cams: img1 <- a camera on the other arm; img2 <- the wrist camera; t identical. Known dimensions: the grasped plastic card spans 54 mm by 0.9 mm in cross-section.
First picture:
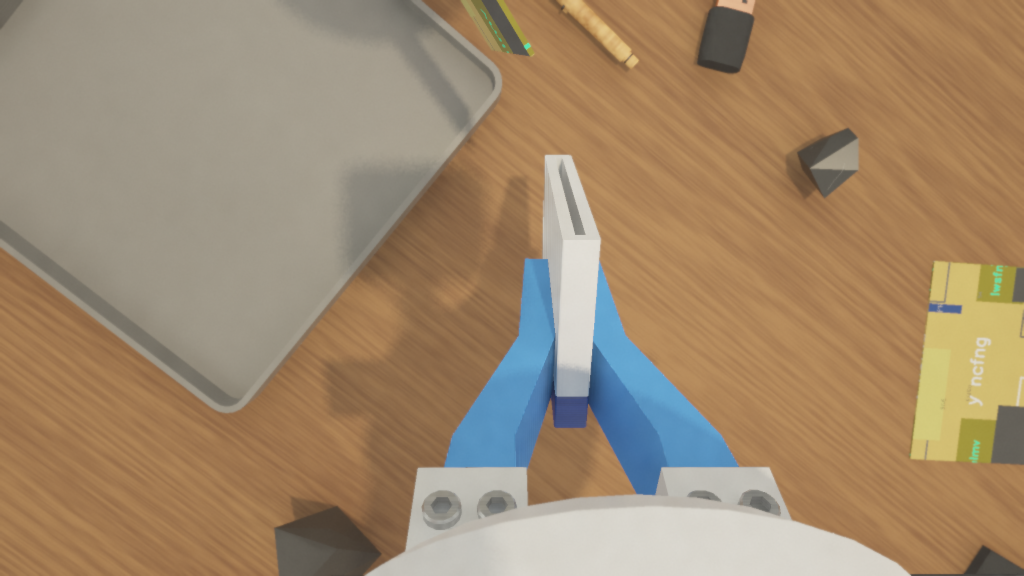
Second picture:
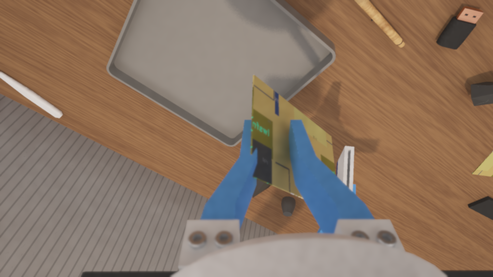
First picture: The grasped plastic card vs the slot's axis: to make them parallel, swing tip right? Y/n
No

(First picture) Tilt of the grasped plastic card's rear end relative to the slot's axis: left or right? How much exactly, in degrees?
Left, 33.1°

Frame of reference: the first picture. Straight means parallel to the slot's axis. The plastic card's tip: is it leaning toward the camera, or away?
away

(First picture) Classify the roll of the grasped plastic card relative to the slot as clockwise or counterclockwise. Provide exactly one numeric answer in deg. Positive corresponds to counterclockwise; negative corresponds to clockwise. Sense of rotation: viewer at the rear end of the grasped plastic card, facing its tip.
+9.5

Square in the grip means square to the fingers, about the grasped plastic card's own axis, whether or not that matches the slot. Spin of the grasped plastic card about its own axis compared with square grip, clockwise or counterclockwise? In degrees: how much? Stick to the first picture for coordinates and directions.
Clockwise, 2.7°

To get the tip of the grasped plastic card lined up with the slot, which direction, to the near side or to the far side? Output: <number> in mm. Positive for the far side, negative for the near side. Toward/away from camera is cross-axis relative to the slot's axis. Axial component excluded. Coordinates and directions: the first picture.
+2

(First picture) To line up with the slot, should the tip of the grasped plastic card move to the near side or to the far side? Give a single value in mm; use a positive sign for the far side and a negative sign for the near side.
+2
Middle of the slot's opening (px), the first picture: [567, 189]
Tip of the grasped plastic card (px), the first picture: [509, 52]
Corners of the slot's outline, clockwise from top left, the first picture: [555, 157], [562, 158], [585, 234], [574, 234]
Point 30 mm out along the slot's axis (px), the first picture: [574, 48]
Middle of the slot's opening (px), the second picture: [347, 183]
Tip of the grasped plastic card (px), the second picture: [334, 172]
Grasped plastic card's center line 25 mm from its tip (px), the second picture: [316, 161]
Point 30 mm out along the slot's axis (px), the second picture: [356, 173]
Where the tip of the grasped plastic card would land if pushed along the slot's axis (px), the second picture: [329, 183]
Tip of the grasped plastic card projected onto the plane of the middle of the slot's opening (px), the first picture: [508, 191]

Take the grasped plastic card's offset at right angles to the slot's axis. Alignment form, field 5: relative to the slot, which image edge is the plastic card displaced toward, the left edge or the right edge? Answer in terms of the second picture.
Left edge
